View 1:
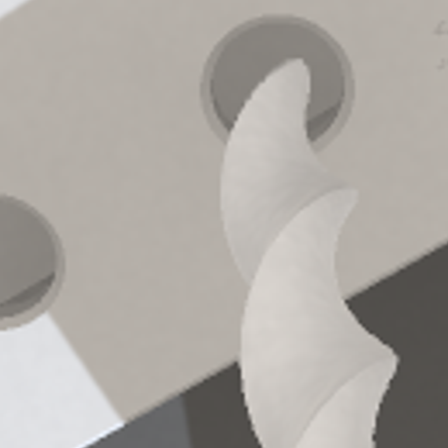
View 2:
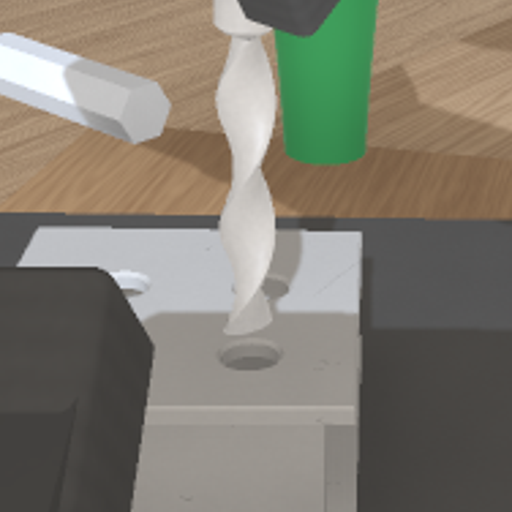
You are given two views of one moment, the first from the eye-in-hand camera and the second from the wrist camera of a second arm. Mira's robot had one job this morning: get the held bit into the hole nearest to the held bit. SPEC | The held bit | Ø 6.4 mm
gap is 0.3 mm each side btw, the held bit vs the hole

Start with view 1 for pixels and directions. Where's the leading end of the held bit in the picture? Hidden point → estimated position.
(273, 114)

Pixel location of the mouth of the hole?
(277, 90)

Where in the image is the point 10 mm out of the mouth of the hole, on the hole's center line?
(274, 154)

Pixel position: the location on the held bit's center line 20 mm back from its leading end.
(306, 295)

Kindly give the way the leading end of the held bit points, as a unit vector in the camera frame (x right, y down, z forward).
[0.00, -0.54, 0.84]

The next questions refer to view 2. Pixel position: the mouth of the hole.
(250, 354)

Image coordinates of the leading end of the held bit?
(248, 325)

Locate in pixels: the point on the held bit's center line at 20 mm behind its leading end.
(246, 177)

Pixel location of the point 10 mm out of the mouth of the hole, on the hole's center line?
(247, 279)

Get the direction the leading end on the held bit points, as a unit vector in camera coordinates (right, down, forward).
[-0.10, 0.85, 0.52]

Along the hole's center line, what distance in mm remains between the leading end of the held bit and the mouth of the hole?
3.9 mm

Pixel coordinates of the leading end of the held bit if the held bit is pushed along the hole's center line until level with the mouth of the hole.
(249, 353)

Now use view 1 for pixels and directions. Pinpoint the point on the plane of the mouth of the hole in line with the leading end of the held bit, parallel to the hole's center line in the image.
(274, 91)

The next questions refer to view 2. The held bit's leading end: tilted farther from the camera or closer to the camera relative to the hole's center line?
farther

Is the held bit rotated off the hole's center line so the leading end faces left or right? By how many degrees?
1° left

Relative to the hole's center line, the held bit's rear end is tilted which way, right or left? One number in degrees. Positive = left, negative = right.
-1
